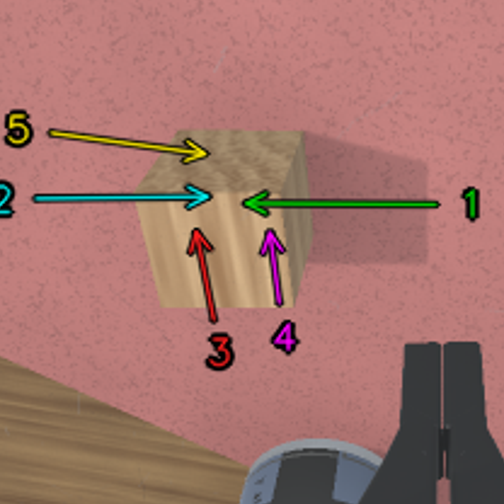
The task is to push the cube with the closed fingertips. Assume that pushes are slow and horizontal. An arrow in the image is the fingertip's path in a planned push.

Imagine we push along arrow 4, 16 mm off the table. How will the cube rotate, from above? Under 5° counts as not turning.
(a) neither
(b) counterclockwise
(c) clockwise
b
